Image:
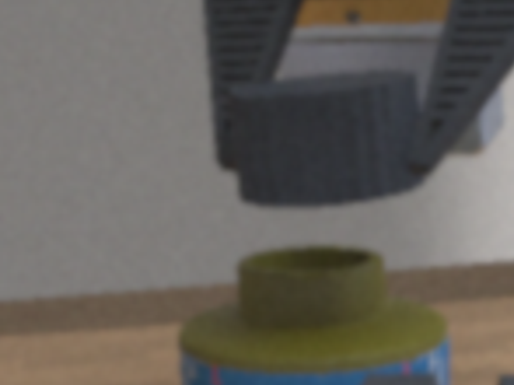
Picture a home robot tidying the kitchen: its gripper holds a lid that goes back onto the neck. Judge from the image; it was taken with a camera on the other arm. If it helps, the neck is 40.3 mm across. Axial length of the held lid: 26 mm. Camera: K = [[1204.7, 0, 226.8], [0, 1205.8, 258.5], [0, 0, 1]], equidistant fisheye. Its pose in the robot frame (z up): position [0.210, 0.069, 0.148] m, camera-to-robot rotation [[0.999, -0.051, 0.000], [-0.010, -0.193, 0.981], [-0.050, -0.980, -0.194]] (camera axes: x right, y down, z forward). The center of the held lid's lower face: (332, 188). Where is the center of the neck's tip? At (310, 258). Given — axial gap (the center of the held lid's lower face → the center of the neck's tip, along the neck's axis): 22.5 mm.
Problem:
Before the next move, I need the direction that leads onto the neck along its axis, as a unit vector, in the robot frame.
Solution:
[0.00, 0.00, -1.00]

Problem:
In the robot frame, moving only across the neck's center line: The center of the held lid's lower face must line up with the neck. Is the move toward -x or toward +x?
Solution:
-x

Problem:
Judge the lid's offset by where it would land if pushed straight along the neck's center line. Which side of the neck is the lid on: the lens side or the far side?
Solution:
the lens side

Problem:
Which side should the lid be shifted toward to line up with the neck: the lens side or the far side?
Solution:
the far side

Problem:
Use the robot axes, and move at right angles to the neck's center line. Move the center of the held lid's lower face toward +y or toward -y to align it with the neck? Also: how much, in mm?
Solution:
Hard to tell from this view: somewhere between 20.0 mm +y and 39.0 mm +y. I'd look again from closer, or from another side.

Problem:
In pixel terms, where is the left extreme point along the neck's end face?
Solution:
(239, 261)

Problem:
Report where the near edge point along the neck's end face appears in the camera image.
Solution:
(310, 273)

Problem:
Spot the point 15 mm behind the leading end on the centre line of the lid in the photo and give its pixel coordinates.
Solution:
(326, 128)

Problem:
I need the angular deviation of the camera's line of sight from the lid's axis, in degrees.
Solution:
80

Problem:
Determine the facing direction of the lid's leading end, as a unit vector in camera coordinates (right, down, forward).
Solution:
[0.11, 0.97, 0.23]

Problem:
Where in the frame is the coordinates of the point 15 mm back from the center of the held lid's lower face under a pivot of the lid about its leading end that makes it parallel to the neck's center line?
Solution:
(330, 127)
